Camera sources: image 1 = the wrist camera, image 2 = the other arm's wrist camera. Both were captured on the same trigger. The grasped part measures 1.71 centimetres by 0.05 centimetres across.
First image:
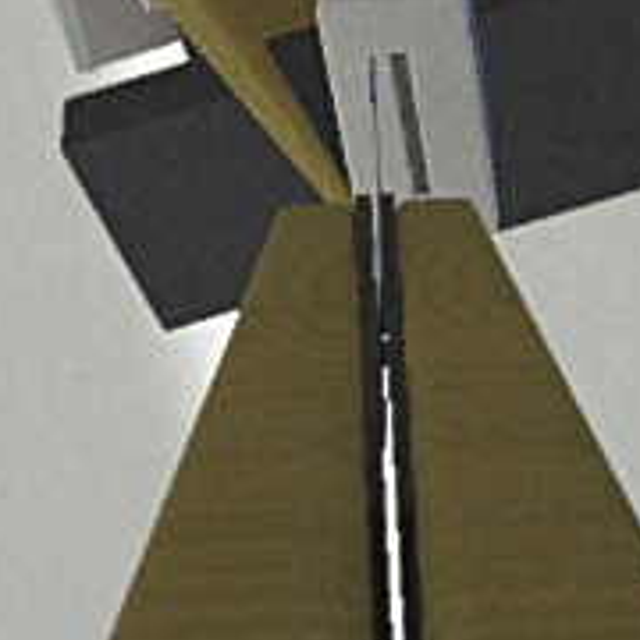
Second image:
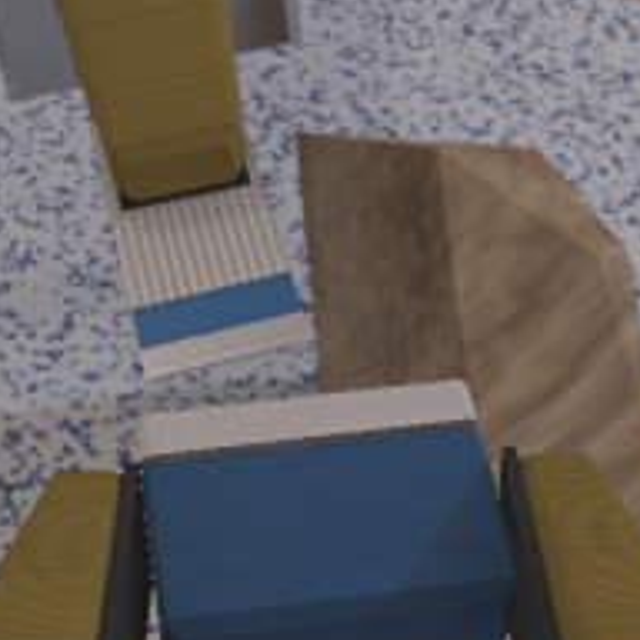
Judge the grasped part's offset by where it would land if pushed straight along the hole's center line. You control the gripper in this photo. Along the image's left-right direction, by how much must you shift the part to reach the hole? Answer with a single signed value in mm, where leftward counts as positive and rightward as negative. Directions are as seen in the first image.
-3.6 mm
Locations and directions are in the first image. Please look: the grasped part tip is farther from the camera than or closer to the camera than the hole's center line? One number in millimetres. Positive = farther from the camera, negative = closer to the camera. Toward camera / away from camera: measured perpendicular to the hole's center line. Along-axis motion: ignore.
-5.2
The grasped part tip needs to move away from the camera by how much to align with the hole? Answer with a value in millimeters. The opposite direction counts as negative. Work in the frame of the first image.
5.2
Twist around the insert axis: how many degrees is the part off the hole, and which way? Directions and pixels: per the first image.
7°, clockwise
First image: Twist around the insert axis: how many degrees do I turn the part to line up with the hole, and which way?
7°, counterclockwise
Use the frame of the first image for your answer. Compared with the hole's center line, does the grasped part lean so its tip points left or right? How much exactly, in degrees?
Left, 2°
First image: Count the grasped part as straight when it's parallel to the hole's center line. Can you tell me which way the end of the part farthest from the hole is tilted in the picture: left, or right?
Right
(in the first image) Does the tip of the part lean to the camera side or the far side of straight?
It leans to the far side, by 4°.
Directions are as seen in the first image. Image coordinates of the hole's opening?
(410, 127)
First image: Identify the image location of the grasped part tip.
(375, 132)
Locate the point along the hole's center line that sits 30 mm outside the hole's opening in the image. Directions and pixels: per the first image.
(408, 300)
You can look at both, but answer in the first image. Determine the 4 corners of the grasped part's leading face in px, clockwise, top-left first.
(369, 58), (374, 58), (381, 201), (376, 202)
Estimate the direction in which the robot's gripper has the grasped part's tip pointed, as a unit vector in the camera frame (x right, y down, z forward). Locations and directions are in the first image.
[0.00, -0.50, 0.87]
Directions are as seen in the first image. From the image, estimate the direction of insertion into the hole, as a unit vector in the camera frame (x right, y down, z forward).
[0.04, -0.56, 0.83]
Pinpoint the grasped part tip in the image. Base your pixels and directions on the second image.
(230, 360)
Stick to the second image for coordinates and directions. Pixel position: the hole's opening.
(301, 443)
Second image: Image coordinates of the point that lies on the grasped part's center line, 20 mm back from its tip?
(193, 227)
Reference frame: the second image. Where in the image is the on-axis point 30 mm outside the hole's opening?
(258, 225)
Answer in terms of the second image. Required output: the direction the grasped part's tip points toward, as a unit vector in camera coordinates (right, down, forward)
[0.23, 0.76, -0.61]
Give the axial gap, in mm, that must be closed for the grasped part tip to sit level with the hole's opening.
9.2 mm
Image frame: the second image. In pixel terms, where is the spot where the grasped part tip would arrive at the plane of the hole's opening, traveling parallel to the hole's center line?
(242, 433)
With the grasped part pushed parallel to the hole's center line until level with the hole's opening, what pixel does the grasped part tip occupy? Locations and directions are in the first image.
(377, 85)
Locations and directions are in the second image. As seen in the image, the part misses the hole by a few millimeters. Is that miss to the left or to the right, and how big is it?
To the left, 5.4 mm
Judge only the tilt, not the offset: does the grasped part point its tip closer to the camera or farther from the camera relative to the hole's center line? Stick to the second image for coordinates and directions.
Closer
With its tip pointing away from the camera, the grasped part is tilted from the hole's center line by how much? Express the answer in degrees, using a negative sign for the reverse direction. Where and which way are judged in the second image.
-2
